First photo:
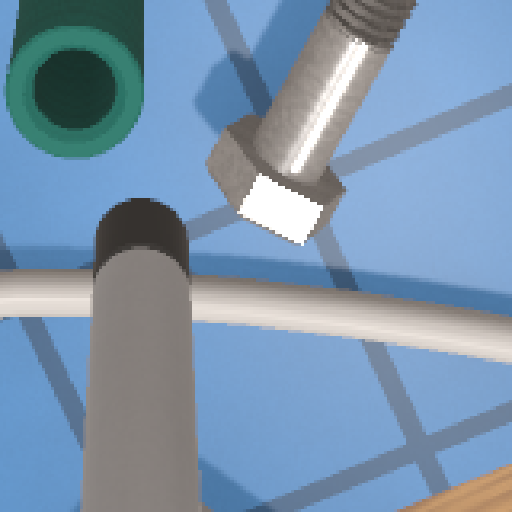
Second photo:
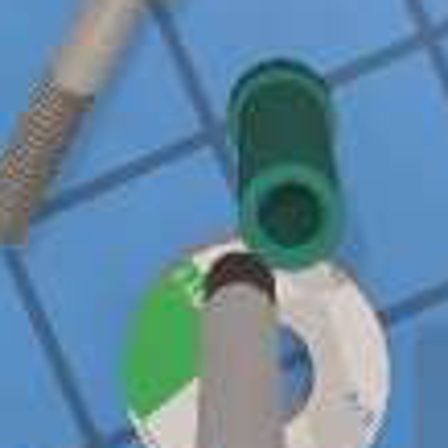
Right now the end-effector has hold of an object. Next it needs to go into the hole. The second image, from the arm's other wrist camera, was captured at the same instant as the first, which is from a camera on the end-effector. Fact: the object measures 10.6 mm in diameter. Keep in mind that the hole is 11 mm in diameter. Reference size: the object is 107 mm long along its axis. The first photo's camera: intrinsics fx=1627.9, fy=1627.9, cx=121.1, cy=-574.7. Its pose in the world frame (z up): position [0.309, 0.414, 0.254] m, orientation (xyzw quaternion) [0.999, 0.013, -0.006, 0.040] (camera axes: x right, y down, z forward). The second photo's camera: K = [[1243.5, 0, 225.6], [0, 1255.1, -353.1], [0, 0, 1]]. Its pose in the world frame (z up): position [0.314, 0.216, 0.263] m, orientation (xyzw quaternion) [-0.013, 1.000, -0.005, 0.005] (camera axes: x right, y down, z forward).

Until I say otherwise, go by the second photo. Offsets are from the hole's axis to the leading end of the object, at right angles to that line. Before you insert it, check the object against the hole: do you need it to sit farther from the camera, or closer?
Farther
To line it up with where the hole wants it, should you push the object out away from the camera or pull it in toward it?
Push out
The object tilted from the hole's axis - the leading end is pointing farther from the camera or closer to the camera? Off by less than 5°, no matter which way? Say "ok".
ok
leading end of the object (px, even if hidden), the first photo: (141, 237)
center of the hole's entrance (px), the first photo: (74, 93)
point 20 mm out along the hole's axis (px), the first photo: (67, 176)
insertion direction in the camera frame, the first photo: [0.01, -0.08, 1.00]
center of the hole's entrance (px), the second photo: (290, 218)
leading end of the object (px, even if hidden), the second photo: (239, 283)
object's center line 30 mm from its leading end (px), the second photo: (240, 404)
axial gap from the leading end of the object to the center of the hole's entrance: 28 mm
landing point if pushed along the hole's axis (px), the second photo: (239, 201)
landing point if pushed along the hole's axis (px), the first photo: (141, 114)
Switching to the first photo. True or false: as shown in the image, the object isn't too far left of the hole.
True
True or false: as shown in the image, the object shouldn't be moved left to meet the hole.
False
